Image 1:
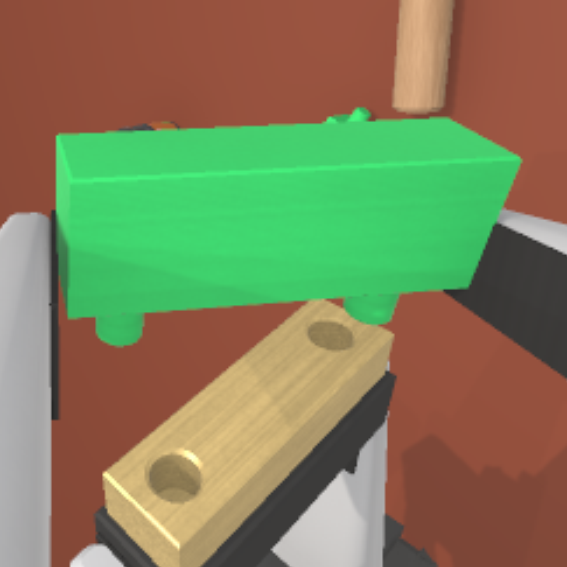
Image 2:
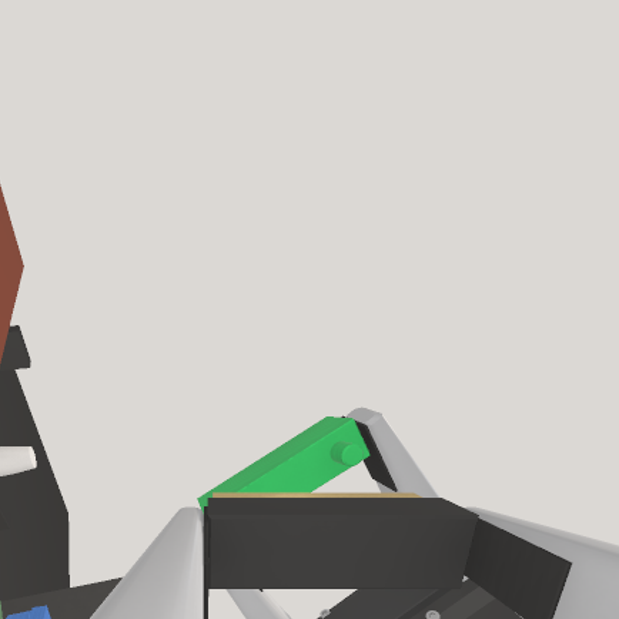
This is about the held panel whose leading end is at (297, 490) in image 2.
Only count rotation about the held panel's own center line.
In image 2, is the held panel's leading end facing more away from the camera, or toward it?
toward

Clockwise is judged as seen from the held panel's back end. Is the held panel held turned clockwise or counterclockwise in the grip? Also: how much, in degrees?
counterclockwise, 6.4 deg

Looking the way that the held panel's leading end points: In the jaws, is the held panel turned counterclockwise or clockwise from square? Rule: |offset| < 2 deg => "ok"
counterclockwise
